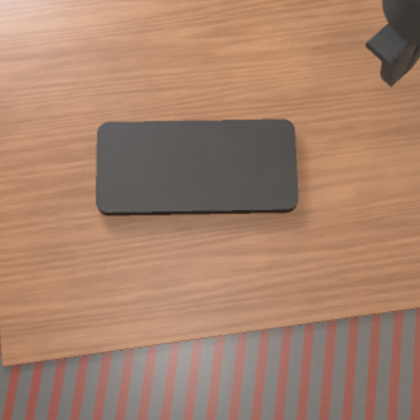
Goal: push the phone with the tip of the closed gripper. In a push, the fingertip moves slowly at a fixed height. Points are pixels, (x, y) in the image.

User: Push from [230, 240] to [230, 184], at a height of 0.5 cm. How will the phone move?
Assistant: It slides, and turns counterclockwise by about 20° (seen from above).
